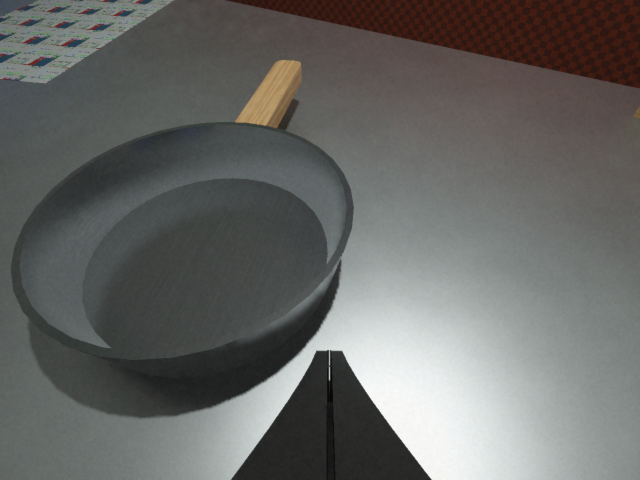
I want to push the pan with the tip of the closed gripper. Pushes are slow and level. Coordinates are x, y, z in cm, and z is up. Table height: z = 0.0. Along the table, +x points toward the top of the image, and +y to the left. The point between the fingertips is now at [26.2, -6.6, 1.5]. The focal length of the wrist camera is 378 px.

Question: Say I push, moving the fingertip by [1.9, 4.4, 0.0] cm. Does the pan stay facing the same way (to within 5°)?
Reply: No

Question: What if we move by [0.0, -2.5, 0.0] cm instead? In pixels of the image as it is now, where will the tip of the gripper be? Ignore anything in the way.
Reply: [388, 365]
